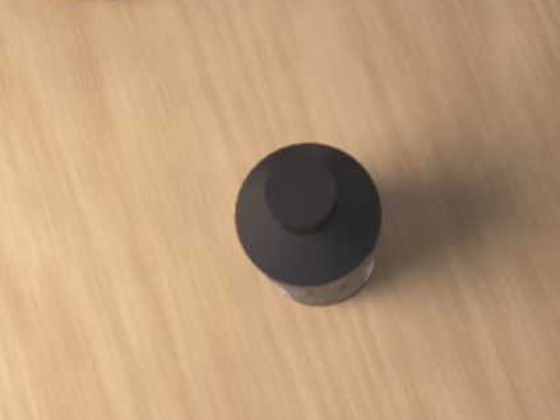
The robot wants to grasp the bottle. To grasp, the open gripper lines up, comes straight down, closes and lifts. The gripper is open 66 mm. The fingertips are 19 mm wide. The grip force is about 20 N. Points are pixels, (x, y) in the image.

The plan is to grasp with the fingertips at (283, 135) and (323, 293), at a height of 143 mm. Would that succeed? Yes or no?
Yes
